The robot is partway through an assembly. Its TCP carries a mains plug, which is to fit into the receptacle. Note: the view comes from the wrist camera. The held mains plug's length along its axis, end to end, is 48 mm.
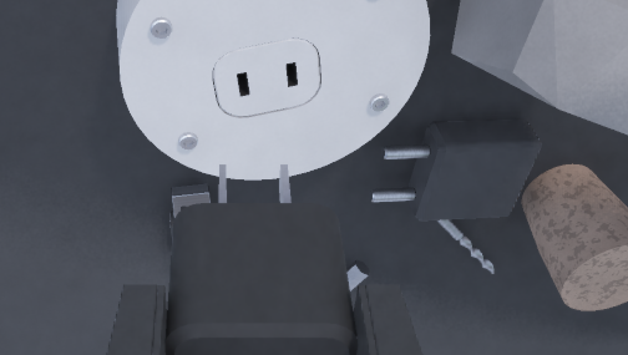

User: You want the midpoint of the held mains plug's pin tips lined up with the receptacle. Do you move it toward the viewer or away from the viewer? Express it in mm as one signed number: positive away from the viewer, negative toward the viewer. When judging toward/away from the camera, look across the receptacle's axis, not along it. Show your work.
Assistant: Tip at [252, 174], receptacle at [267, 79]
Gap along the axis ≈ 42.1 mm
Pushed straight in, it lands at [225, 59]
Its miss has a component of 30.5 px toward the viewer
Scale that way ≈ 3.19 px/mm
Offset = 30.5 / 3.19 = 9.6 mm
Answer: 9.6
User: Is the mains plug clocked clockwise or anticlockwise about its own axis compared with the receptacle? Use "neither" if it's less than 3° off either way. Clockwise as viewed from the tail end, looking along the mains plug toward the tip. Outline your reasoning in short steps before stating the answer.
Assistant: Across its tip, its midline runs from [219, 174] to [286, 174]
Matched to the receptacle, that would run from [219, 178] to [286, 170]
So it's rolled about 8° clockwise
Answer: clockwise
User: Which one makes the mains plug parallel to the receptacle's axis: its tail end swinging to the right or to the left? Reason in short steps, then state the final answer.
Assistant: Tip at [252, 174]
30 mm back along its center line: [257, 283]
If it were straight, that would be at [279, 286]
The difference has a component of 20.1 px to the left
At about 5.48 px/mm, that's 20.1 / 5.48 = 3.7 mm
Its tail end leans asin(3.7 / 30) = 7° that way, so its tip points to the right
Answer: right
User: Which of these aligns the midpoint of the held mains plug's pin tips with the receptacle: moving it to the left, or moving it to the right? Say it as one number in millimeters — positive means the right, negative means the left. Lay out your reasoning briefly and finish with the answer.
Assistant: Tip at [252, 174], receptacle at [267, 79]
Gap along the axis ≈ 42.1 mm
Pushed straight in, it lands at [225, 59]
Its miss has a component of 35.5 px to the left
Scale that way ≈ 3.97 px/mm
Offset = 35.5 / 3.97 = 8.9 mm
Answer: 8.9
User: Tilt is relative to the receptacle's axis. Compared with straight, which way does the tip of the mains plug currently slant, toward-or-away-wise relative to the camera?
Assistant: Away from the camera
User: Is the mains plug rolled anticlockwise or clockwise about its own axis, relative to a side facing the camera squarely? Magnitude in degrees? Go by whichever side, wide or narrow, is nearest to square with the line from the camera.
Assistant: clockwise, 3°
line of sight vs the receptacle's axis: 38°
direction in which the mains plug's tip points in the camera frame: [0.00, -0.67, 0.75]
